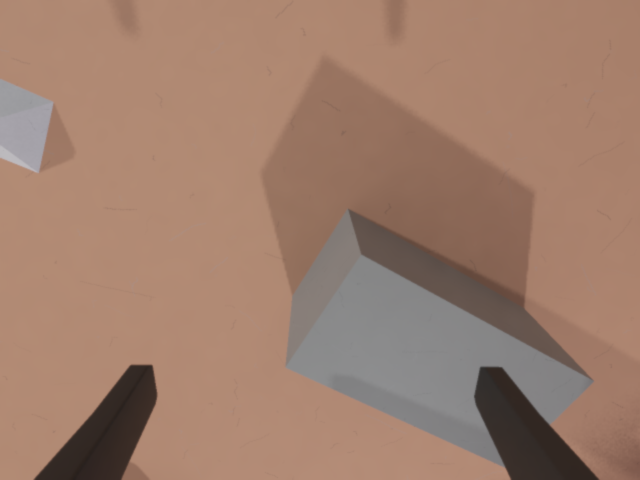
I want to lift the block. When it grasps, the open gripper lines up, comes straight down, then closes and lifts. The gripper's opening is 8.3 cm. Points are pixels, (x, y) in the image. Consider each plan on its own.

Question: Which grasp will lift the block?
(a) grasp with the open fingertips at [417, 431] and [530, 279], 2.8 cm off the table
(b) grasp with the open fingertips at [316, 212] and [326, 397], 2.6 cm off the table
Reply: (a)

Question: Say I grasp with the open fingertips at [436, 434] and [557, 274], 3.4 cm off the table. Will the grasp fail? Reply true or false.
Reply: false

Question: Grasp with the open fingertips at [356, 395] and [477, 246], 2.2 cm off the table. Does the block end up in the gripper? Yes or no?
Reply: Yes

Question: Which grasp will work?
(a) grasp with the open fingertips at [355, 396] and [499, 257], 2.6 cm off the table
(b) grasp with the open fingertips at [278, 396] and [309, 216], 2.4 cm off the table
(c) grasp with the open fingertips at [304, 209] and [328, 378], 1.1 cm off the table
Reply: (a)

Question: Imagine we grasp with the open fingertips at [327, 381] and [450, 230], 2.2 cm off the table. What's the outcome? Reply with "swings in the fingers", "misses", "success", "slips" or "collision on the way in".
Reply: success

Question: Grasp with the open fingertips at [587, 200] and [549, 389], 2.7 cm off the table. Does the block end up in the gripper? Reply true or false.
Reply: false

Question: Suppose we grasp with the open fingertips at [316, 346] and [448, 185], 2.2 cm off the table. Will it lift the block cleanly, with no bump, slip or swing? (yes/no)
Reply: yes
